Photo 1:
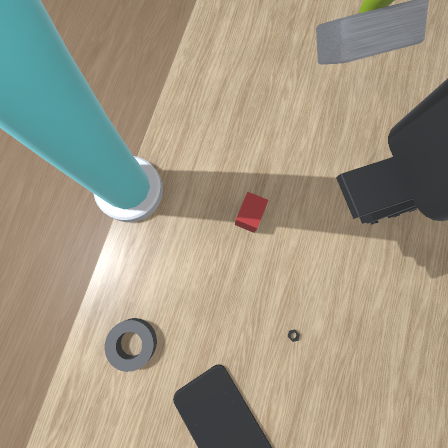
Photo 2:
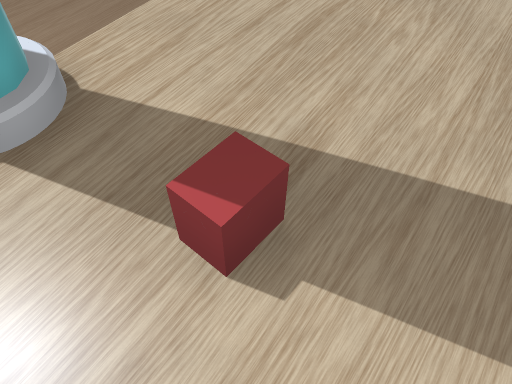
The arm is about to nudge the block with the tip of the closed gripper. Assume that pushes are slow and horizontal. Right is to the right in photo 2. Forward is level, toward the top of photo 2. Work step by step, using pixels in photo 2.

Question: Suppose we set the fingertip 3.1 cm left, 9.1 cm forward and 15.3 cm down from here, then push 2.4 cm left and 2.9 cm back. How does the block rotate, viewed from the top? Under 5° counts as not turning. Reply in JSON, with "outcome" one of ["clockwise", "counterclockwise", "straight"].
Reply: Center of mass: (230, 204)
Path: (301, 149) to (251, 194)
The line of the push goes through the center of mass.
That leaves almost no lever to turn it.
Answer: {"outcome": "straight"}
